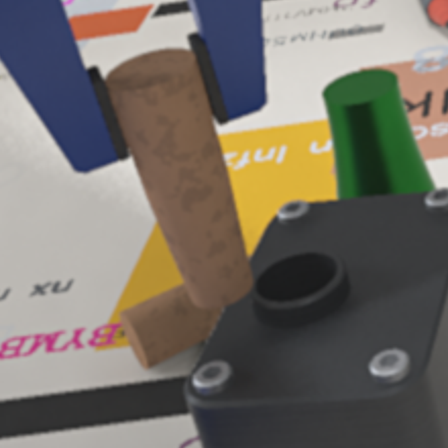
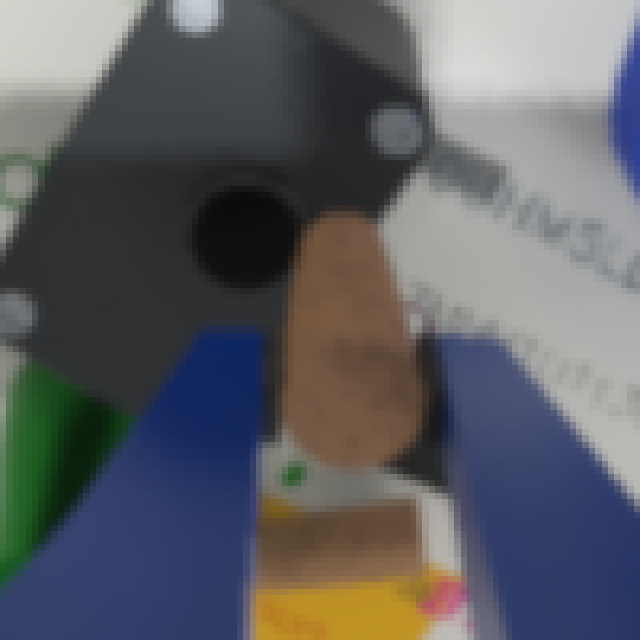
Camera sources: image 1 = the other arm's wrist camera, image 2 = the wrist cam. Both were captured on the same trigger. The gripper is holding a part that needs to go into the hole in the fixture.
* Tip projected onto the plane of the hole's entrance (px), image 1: (226, 302)
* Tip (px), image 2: (342, 252)
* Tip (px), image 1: (222, 289)
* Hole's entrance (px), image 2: (245, 238)
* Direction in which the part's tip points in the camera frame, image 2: [-0.01, -0.44, 0.90]
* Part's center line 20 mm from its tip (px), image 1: (188, 187)
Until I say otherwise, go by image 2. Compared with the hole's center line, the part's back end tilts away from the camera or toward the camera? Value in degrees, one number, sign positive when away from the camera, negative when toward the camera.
0
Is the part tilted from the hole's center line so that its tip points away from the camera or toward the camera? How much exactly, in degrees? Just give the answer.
0°
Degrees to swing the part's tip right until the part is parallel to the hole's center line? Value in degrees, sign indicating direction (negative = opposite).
+1
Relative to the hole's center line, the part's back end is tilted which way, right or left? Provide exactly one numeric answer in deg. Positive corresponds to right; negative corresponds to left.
+1
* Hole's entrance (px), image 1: (296, 276)
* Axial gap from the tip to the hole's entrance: 2.6 mm
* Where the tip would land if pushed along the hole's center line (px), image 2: (342, 244)
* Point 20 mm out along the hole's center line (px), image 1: (268, 175)
